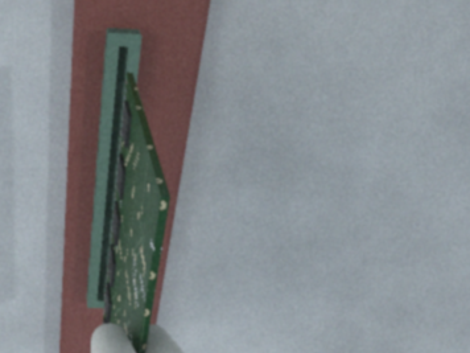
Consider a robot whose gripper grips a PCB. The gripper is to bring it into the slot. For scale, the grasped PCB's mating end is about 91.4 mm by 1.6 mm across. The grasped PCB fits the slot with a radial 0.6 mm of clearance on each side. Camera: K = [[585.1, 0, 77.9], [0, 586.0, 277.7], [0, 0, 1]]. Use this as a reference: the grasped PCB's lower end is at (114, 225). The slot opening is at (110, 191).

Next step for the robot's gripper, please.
It's lined up and straight, so guide it straight in.

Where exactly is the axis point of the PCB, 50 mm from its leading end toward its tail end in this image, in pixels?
(128, 334)

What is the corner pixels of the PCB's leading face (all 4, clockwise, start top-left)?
(125, 80), (131, 81), (105, 333), (101, 333)

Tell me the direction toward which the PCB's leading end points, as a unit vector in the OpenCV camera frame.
[-0.02, -0.59, 0.81]

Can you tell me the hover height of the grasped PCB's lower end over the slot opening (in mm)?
21 mm

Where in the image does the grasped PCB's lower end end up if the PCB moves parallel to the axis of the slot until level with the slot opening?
(110, 192)

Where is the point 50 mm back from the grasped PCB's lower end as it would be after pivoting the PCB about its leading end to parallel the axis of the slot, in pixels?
(127, 334)

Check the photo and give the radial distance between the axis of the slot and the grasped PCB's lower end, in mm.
0 mm
